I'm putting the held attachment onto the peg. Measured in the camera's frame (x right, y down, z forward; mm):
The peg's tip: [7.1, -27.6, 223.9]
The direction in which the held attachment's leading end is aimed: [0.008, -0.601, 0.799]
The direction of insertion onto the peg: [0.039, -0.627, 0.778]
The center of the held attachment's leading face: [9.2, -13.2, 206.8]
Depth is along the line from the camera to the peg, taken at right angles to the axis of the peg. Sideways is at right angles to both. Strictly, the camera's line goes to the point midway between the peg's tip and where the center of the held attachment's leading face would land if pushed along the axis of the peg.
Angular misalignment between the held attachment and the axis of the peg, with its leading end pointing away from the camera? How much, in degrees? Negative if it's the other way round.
2
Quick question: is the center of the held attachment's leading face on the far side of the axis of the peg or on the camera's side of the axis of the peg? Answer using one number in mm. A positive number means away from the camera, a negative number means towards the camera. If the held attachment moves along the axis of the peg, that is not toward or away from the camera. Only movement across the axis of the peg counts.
1
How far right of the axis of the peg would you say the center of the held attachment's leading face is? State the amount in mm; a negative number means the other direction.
3
